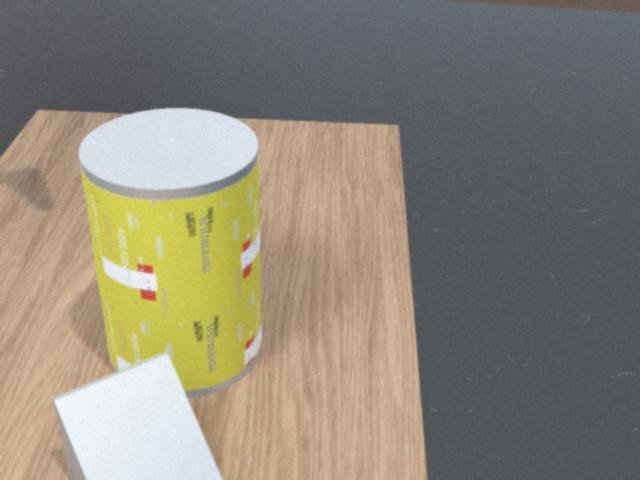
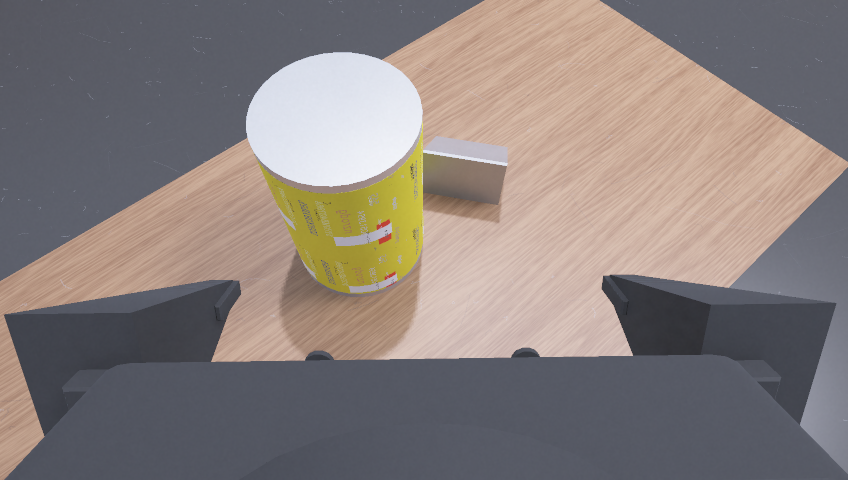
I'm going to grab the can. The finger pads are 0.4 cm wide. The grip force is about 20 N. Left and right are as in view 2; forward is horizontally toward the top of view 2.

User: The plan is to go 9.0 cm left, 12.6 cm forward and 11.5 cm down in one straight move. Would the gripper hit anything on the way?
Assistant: Yes.
